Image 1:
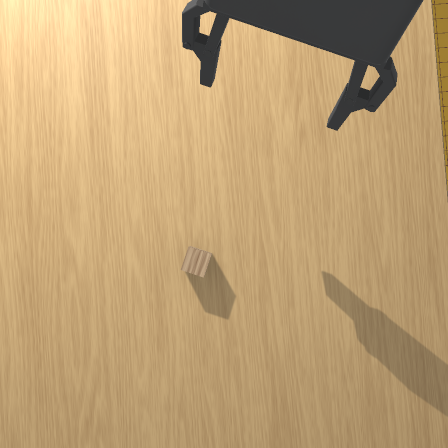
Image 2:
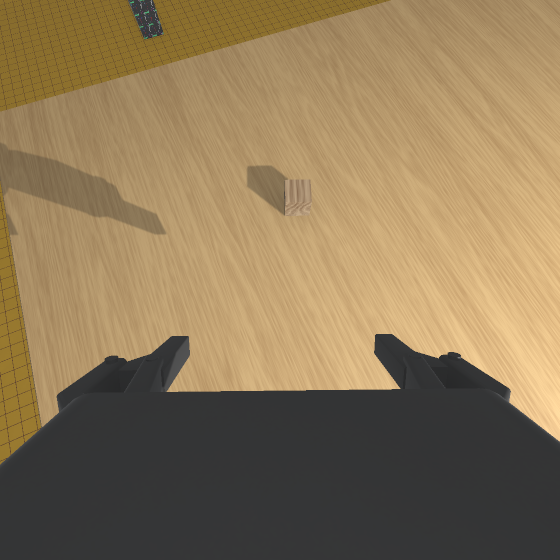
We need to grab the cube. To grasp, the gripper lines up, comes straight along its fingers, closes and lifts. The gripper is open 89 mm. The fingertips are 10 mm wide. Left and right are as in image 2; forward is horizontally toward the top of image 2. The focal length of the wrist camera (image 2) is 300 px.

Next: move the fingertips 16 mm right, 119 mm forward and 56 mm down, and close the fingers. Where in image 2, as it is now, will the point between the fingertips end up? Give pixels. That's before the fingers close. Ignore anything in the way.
[301, 199]

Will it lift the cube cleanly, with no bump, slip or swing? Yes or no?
No
